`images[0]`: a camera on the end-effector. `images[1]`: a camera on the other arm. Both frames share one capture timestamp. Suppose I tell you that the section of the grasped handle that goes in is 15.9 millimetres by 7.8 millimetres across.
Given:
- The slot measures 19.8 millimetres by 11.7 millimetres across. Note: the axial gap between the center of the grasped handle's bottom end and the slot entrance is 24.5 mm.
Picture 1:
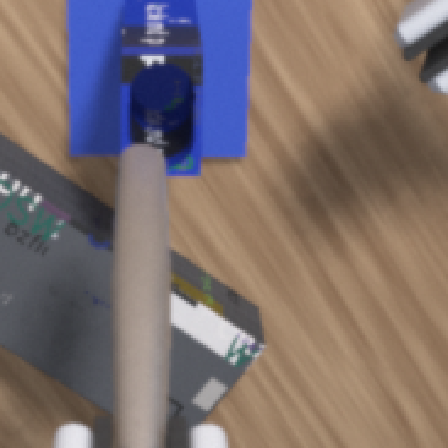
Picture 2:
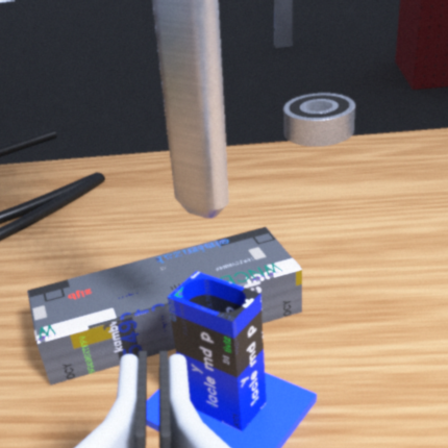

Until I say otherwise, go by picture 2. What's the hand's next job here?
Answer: Move the grasped handle 5.0 mm toward the viewer. Then push it straight in.
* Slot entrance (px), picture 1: (162, 116)
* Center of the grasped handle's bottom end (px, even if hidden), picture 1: (141, 183)
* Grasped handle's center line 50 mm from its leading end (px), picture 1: (141, 307)
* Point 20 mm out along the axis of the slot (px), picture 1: (163, 153)
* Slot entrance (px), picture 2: (213, 295)
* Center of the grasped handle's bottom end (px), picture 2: (202, 211)
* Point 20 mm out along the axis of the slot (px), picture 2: (207, 235)
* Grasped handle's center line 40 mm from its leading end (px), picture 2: (189, 62)
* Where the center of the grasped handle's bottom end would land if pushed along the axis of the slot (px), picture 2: (210, 284)
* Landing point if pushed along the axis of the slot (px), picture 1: (141, 135)

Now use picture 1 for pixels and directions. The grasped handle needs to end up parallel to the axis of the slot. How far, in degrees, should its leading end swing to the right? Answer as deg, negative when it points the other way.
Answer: 0.0
